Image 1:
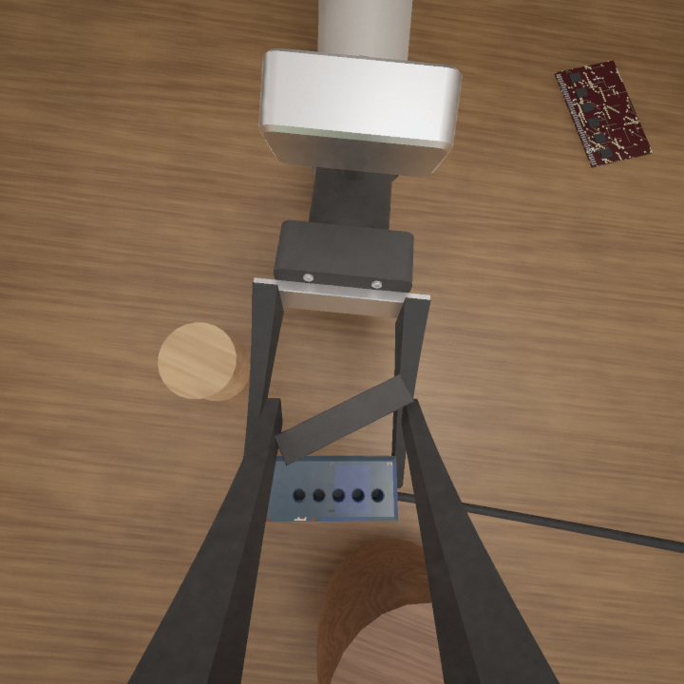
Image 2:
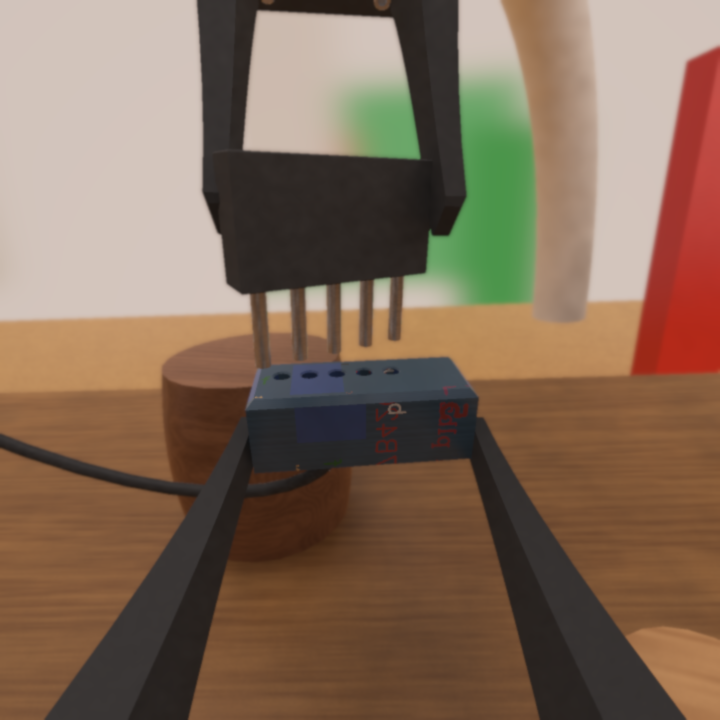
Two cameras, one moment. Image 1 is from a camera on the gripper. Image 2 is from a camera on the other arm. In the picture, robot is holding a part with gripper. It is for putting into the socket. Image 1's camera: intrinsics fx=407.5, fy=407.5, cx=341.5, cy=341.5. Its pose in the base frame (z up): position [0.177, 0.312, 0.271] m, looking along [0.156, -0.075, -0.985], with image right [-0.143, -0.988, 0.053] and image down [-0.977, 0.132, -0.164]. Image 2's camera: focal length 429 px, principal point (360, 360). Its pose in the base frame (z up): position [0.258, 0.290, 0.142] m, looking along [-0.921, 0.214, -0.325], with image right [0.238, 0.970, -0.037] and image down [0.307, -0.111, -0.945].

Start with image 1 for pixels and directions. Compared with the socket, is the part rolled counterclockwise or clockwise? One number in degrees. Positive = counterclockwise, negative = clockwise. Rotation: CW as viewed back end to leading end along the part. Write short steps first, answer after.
Across its leading end, its midline runs from (301, 444) to (384, 403)
Matched to the socket, that would run from (297, 423) to (389, 423)
So it's rolled about 26° counterclockwise
Answer: 26
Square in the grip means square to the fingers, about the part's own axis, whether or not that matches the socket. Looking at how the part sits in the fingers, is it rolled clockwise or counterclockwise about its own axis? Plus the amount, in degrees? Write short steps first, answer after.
Across its leading end, its midline runs from (301, 444) to (384, 403)
Square in the fingers, that would run from (297, 423) to (389, 423)
So it's rolled about 26° counterclockwise
Answer: counterclockwise, 26°
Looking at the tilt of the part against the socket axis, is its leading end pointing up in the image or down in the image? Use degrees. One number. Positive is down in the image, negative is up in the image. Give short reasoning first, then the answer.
Leading end at (343, 423)
30 mm back along its center line: (344, 420)
If it were straight, that would be at (347, 417)
The difference has a component of 2.4 px down in the image
At about 3.29 px/mm, that's 2.4 / 3.29 = 0.7 mm
Its back end leans asin(0.7 / 30) = 1° that way, so its leading end points up in the image
Answer: -1
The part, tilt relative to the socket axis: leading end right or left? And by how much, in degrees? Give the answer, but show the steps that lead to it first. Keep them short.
Leading end at (343, 423)
30 mm back along its center line: (344, 420)
If it were straight, that would be at (347, 417)
The difference has a component of 2.8 px left
At about 3.24 px/mm, that's 2.8 / 3.24 = 0.9 mm
Its back end leans asin(0.9 / 30) = 2° that way, so its leading end points right
Answer: right, 2°
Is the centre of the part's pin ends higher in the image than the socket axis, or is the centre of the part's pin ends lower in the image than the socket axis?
higher
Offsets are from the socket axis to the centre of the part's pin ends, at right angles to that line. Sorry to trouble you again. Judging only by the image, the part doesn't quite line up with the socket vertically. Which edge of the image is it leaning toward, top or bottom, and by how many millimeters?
Top, 27.5 mm
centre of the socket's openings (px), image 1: (338, 495)
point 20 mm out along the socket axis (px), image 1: (340, 501)
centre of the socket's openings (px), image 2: (337, 373)
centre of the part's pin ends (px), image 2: (334, 351)
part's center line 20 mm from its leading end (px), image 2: (333, 257)
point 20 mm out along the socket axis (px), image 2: (334, 307)
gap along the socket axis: 18.7 mm
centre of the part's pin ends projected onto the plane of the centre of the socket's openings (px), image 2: (336, 424)
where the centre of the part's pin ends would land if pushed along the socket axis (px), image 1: (341, 426)
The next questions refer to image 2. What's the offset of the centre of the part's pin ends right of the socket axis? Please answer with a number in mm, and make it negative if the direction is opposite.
-0.5
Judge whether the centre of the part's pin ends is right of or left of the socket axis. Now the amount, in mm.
left, 0.5 mm
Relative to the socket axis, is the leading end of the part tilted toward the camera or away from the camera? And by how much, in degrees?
toward, 1°
